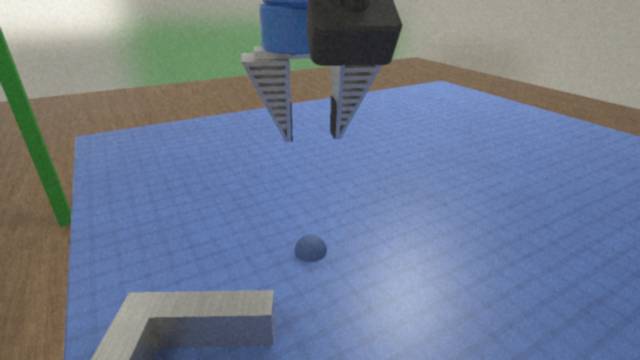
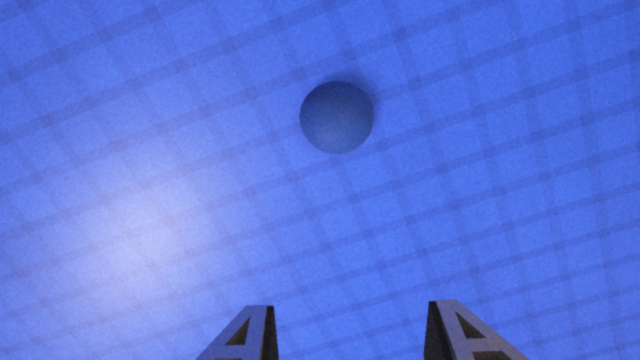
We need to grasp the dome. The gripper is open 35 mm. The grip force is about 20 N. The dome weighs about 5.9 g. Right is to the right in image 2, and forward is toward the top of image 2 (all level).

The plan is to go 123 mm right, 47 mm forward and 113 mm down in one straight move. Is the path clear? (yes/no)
yes
